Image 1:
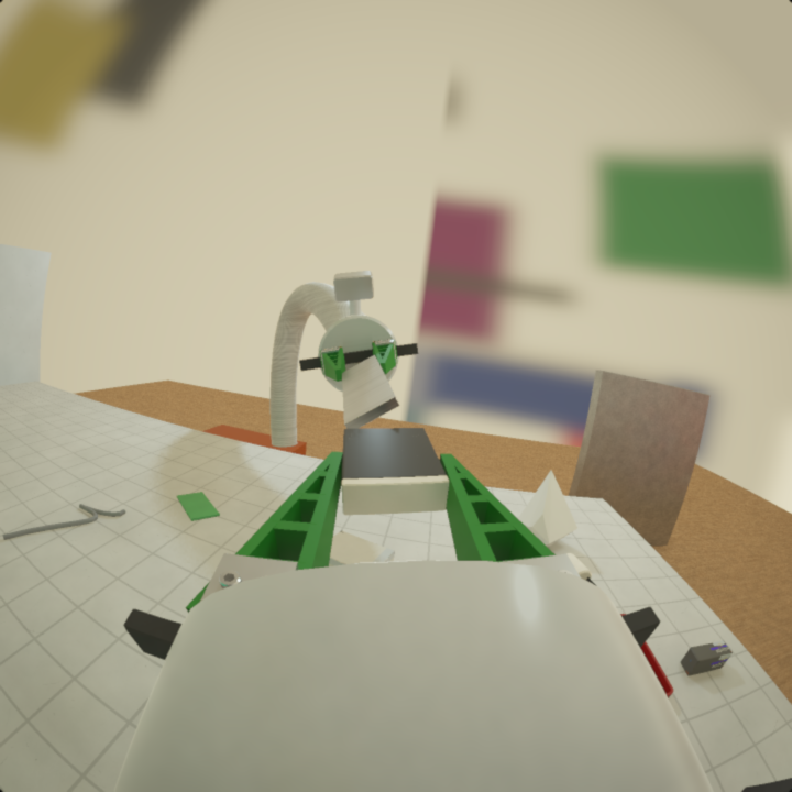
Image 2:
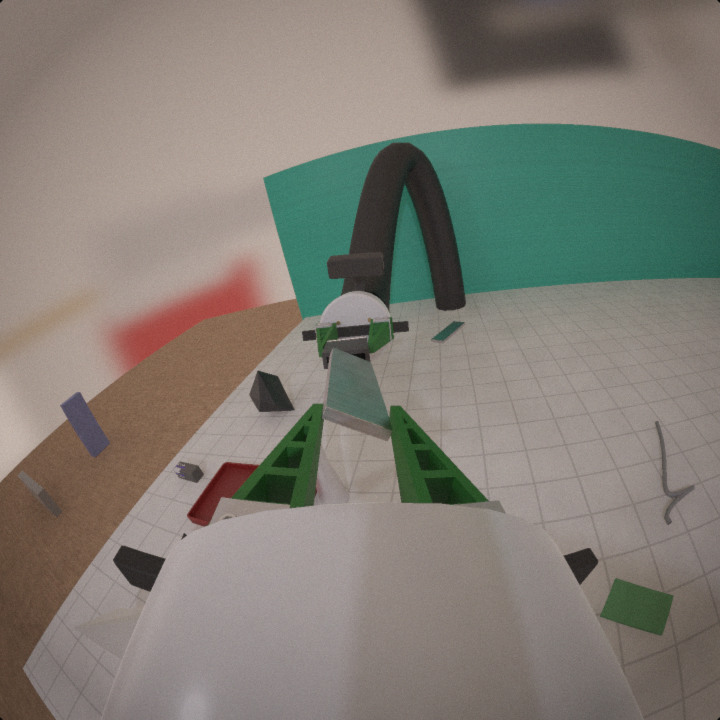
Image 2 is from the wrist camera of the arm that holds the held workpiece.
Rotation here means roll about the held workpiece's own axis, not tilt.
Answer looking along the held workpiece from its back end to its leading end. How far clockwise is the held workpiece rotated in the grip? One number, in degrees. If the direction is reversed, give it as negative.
21
